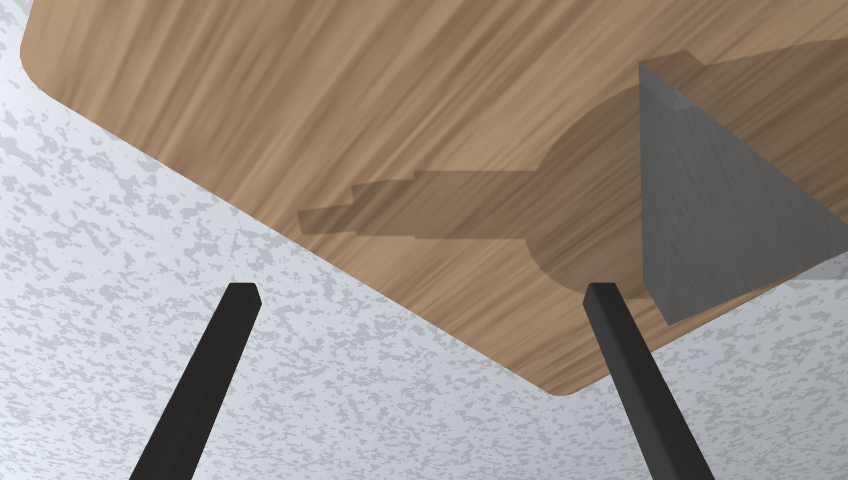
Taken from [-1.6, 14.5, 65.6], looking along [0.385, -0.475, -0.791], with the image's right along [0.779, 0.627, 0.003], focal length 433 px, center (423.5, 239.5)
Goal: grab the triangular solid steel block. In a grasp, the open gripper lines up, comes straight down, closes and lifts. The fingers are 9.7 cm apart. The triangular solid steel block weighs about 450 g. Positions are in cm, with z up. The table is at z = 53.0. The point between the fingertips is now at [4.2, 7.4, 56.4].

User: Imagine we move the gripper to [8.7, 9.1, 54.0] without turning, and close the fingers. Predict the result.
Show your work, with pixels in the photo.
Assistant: Open fingertips: [416, 275] and [683, 275]
Their height above the table: 1.0 cm
Way in: a finger hits the triangular solid steel block at [696, 309].
Answer: A finger hits the triangular solid steel block on the way in.

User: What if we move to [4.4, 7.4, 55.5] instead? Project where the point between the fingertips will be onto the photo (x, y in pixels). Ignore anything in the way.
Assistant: [428, 277]

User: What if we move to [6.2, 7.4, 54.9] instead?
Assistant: [468, 289]

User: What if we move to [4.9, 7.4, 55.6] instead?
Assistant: [441, 286]

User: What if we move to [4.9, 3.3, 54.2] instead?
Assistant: [371, 319]
